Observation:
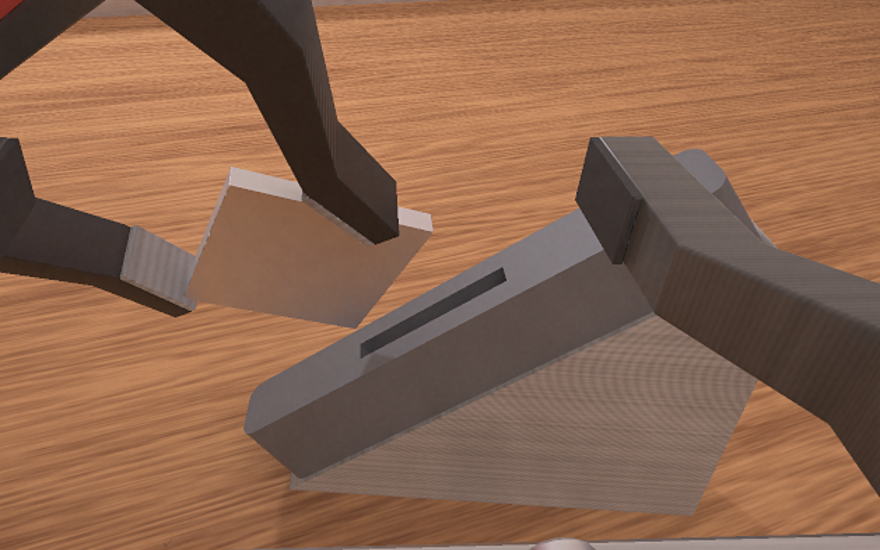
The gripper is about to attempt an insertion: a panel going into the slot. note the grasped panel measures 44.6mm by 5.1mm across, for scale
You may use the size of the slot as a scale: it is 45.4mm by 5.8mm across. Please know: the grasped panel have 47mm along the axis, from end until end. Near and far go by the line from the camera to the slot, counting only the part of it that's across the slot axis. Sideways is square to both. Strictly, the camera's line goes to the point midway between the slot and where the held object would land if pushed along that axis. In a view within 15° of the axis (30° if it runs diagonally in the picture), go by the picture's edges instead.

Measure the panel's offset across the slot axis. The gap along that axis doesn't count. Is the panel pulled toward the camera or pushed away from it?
pulled
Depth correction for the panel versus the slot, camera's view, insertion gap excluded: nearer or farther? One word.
farther
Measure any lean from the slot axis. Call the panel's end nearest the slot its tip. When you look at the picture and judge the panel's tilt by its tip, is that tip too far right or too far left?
The tip is too far right.
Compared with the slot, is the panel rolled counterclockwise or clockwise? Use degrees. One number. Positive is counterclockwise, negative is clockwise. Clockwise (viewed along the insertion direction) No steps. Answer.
-13
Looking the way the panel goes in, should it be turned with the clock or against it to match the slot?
Against it
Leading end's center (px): (390, 276)
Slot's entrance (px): (429, 314)
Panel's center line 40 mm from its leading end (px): (232, 244)
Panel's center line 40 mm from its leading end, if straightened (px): (287, 160)
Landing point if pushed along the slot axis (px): (431, 322)
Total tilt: 34°
